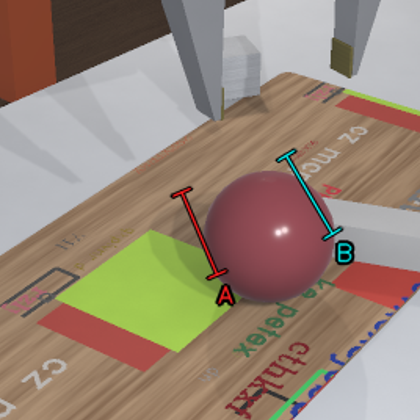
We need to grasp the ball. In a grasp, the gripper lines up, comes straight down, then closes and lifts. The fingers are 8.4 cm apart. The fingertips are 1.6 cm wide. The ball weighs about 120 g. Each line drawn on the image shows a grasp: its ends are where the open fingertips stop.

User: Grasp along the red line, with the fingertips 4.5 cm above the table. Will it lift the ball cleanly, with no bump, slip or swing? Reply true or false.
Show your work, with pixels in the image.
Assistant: Open fingertips: (181, 192) and (217, 274)
Way in: clear.
The fingers overlap it by 0.7 cm from their tips.
They meet a corner or a slope.
That's too steep for friction to hold.
Answer: false
